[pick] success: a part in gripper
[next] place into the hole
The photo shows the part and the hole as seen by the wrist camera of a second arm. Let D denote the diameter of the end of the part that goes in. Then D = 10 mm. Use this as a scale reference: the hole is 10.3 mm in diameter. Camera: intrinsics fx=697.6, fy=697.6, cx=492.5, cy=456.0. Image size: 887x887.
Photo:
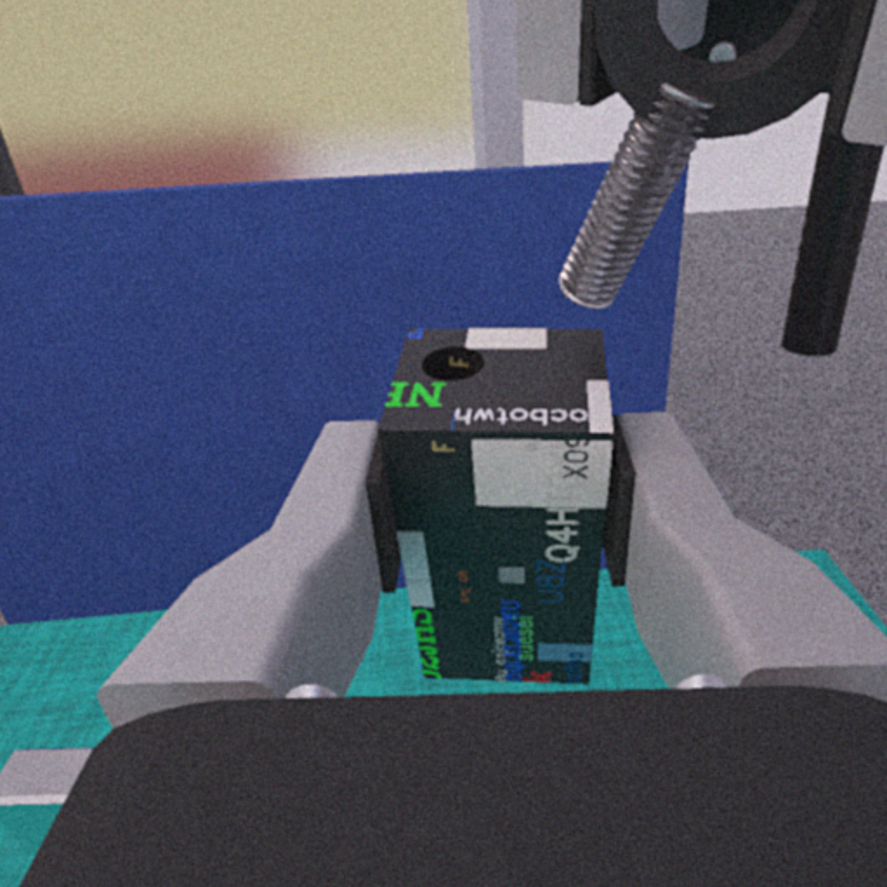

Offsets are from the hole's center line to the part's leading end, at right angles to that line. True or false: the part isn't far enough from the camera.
False
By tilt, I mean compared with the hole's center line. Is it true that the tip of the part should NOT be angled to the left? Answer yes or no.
yes
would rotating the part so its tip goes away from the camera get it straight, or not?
no
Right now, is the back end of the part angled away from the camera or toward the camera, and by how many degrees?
Toward the camera, 11 degrees
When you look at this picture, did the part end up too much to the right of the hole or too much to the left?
right
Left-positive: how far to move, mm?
22 mm
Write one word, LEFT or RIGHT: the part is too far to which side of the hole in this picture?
RIGHT
